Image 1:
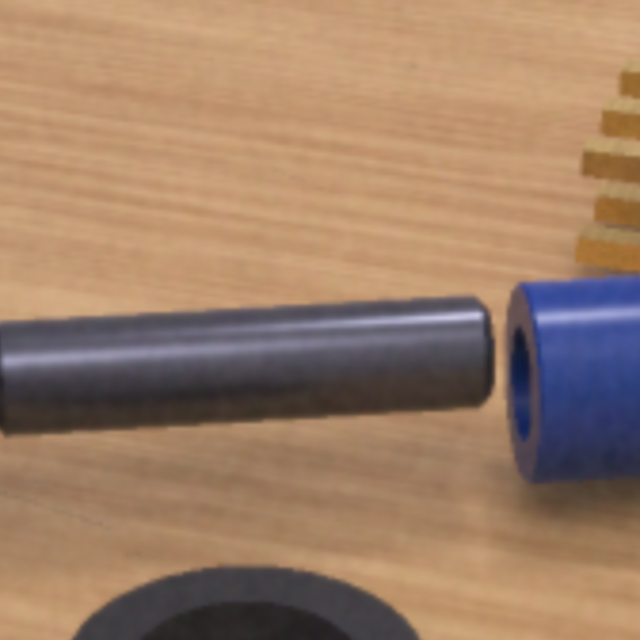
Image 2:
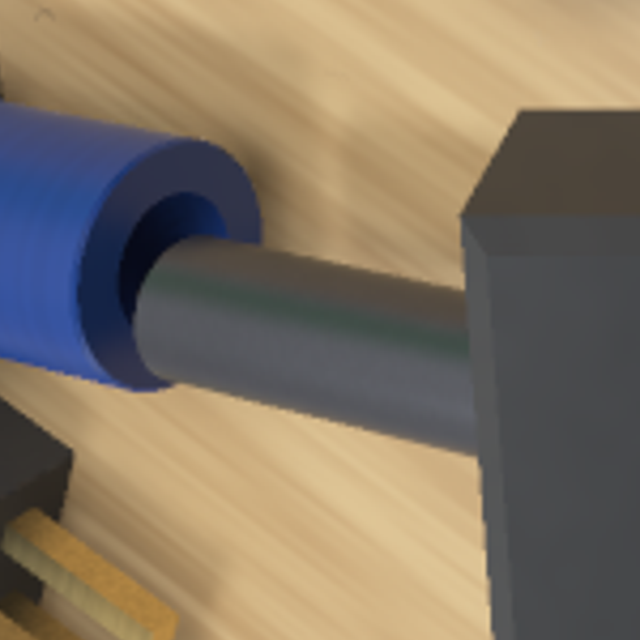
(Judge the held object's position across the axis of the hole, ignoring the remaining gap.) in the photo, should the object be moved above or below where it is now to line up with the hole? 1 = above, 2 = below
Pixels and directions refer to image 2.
1
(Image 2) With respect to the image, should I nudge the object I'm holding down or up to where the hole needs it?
up
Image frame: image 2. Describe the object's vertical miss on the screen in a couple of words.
Too far down
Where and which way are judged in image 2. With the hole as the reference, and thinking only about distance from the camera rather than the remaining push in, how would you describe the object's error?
Closer to the camera than the target
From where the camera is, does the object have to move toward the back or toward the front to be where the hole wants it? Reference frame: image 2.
back
